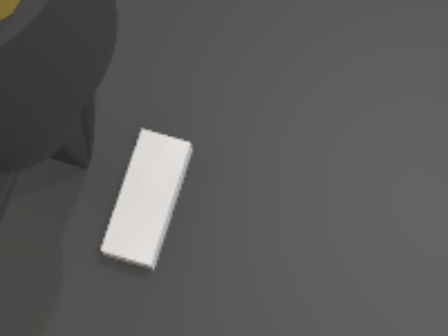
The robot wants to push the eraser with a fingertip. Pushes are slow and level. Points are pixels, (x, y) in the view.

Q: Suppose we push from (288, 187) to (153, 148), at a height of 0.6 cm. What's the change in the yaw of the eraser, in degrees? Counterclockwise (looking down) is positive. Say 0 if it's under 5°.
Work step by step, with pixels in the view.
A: In the view, it goes mostly left.
The center of mass is at (147, 199).
The push's line passes above the center of mass.
Pushing left, above the center of mass, turns it counterclockwise.
Answer: 32
